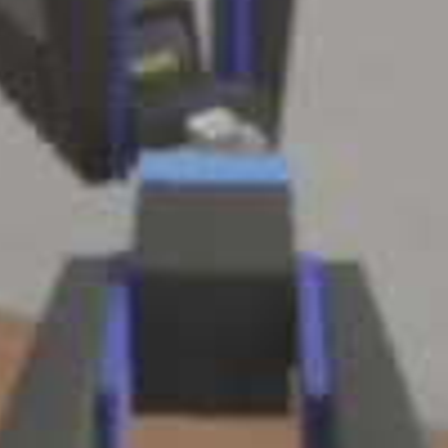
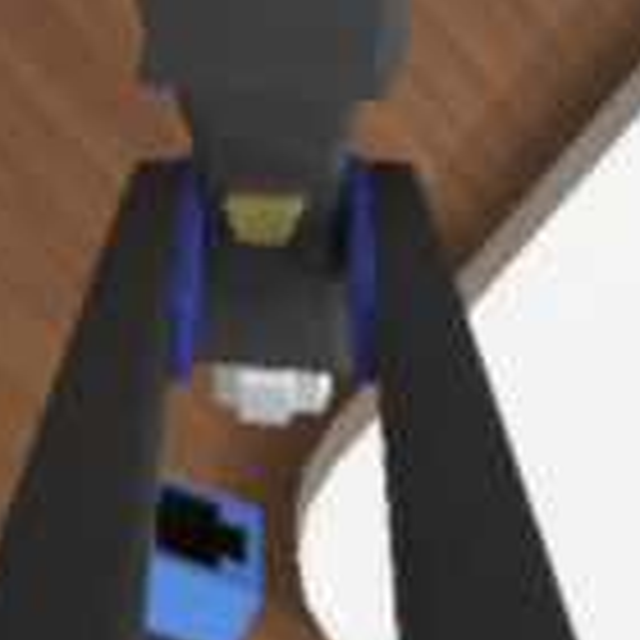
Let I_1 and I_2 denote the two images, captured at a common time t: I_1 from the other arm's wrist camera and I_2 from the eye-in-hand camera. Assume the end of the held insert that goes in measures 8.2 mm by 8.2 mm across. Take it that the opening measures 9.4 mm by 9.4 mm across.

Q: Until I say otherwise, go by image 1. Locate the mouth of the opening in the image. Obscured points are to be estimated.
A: [213, 222]

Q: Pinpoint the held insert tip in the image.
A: [231, 173]

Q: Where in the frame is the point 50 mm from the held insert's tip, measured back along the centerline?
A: [53, 15]

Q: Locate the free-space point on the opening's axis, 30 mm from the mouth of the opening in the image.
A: [215, 103]

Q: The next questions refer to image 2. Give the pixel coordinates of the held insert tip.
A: [272, 396]

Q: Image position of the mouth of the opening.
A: [188, 525]

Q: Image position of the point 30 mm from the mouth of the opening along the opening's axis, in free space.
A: [347, 206]

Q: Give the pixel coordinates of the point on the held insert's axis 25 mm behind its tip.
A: [275, 90]

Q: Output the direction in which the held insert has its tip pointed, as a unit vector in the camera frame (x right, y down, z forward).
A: [0.02, 0.88, 0.47]

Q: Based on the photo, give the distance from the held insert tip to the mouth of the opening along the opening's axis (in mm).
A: 13.0 mm

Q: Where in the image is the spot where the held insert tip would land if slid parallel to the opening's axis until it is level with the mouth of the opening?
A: [206, 527]

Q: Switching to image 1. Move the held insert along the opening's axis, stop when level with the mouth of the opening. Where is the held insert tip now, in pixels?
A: [231, 229]

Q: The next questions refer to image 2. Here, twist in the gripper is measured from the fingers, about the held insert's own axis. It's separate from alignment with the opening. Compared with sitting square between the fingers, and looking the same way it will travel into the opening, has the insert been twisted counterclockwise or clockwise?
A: clockwise

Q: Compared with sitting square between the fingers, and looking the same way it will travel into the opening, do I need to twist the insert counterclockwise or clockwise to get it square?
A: counterclockwise

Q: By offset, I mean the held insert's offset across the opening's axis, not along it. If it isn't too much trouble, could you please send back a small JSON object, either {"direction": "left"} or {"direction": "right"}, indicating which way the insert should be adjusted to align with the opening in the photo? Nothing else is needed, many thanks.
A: {"direction": "left"}

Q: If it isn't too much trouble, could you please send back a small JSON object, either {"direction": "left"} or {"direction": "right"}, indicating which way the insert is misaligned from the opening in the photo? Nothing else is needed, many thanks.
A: {"direction": "right"}

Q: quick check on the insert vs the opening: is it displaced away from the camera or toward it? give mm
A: away from the camera, 1.0 mm

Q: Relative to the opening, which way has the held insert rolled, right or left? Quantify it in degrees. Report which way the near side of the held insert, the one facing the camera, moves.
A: left, 10°

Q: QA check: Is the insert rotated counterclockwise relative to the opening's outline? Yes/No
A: No

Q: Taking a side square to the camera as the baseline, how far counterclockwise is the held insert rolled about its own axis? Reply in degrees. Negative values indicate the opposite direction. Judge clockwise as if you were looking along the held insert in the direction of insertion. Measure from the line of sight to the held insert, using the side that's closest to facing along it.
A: -10

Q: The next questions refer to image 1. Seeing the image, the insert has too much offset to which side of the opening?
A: The right

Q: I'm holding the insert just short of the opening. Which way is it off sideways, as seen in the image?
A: Right.

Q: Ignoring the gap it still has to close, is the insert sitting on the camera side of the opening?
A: No

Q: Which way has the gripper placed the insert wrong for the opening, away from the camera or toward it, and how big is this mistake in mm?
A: Away from the camera, 0.7 mm.
